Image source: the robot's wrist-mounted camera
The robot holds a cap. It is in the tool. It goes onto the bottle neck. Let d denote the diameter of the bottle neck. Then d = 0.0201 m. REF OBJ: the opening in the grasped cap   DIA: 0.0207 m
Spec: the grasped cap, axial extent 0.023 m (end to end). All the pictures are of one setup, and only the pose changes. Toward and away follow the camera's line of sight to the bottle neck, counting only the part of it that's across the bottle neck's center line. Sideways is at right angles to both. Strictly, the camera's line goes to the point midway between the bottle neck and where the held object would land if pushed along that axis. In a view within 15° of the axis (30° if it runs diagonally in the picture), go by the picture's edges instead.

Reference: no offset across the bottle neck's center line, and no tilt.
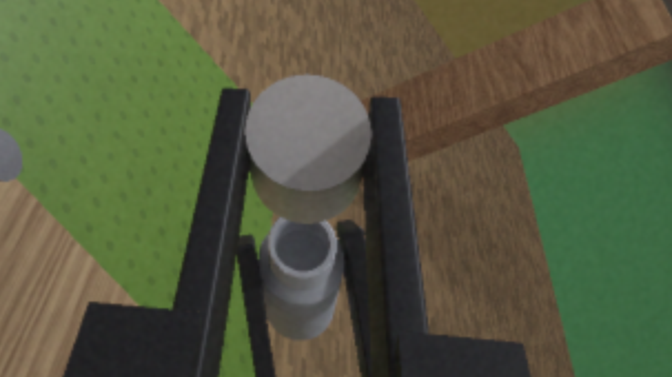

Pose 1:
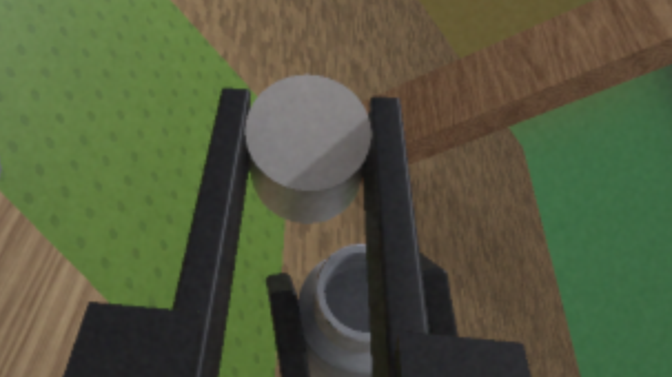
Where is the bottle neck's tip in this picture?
(363, 291)

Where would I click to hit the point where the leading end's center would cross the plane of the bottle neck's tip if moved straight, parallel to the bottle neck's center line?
(305, 172)

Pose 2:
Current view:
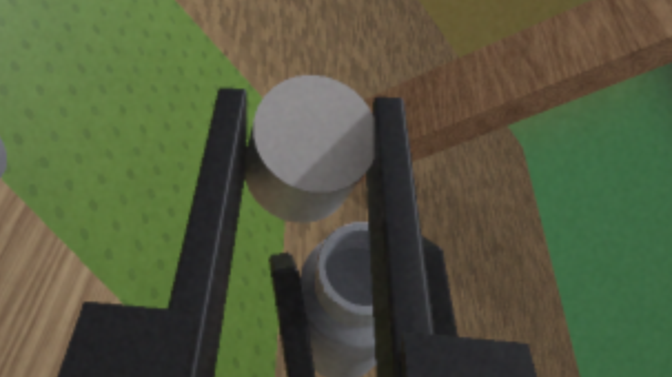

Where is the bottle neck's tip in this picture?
(362, 267)

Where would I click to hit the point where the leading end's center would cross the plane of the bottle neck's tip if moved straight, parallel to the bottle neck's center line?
(297, 178)

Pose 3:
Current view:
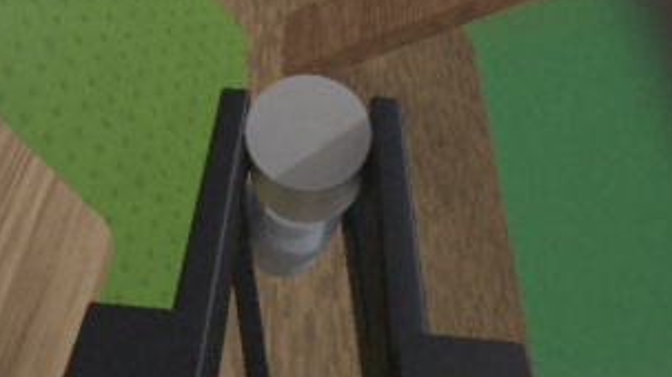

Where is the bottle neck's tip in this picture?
(298, 189)

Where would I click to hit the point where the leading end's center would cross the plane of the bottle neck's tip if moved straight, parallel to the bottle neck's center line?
(298, 188)

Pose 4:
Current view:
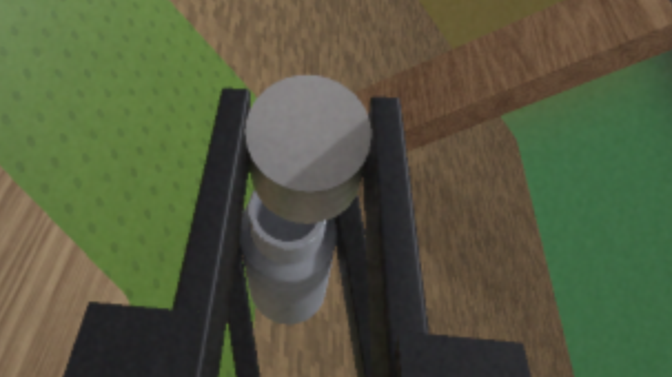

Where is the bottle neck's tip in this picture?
(287, 209)

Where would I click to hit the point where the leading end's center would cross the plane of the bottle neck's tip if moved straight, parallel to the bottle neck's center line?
(303, 205)

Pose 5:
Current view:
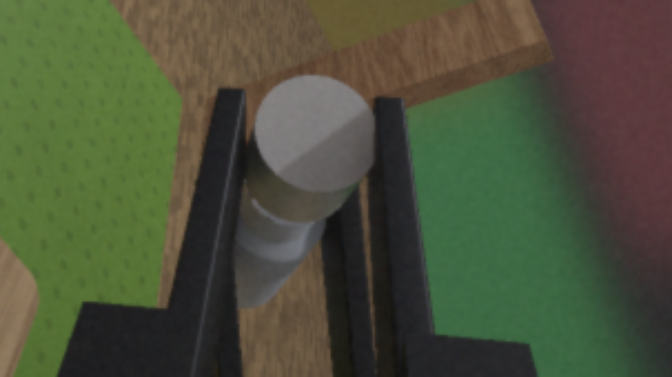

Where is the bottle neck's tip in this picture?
(288, 184)

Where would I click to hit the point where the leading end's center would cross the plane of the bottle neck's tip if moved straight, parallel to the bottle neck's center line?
(288, 184)

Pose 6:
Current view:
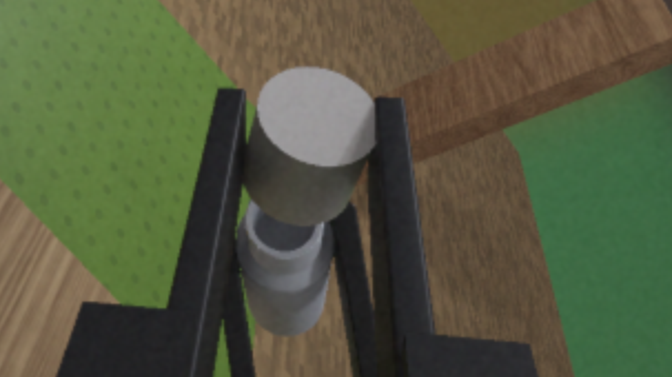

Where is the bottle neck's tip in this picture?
(284, 219)

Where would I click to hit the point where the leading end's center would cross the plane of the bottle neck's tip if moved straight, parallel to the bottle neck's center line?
(295, 217)

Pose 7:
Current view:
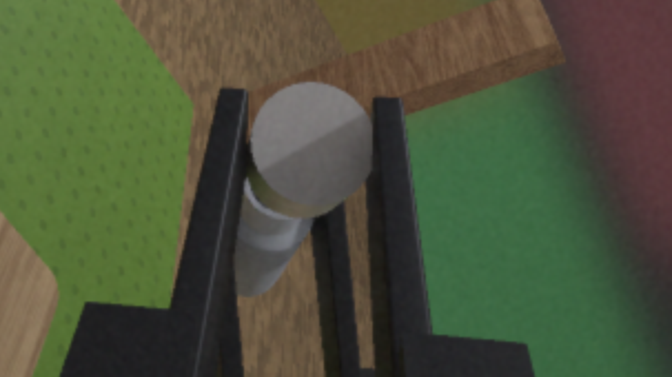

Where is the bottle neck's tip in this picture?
(279, 183)

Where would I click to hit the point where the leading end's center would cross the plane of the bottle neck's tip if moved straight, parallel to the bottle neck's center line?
(276, 210)
